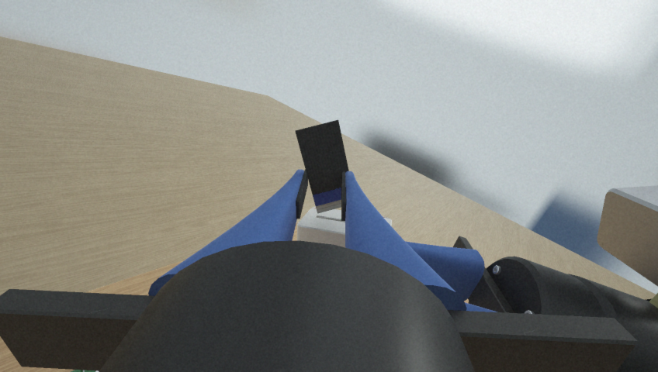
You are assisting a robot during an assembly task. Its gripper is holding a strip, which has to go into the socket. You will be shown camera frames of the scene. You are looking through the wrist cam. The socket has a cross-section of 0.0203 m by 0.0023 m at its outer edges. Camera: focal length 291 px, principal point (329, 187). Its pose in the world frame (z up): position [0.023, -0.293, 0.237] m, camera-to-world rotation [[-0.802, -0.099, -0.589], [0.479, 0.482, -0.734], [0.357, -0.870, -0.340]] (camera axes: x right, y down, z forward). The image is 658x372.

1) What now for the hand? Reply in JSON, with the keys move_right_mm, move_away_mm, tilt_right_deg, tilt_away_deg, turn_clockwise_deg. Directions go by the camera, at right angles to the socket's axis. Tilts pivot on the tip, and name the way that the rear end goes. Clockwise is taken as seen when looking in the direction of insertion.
{"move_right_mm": 0.0, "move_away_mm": 0.5, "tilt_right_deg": 16, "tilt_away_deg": 8, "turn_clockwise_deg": 22}
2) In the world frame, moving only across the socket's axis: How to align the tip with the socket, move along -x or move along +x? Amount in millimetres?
0 mm
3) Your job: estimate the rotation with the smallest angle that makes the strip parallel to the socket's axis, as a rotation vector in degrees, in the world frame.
[-3, -17, -3]
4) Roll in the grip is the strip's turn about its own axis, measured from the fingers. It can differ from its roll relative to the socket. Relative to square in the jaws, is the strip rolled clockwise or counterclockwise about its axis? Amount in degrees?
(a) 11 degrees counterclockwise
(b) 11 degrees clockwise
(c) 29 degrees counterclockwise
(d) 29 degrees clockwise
a
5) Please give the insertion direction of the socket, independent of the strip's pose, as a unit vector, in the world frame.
[-0.22, 0.21, -0.95]
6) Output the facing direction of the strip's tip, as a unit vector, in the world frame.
[-0.50, 0.23, -0.83]
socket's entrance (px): (335, 219)
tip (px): (336, 208)
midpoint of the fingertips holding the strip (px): (324, 177)
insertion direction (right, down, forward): [-0.07, 0.95, 0.30]
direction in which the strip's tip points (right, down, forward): [0.21, 0.89, 0.41]
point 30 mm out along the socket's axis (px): (340, 159)
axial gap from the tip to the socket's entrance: 6 mm
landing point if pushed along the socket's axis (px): (335, 219)
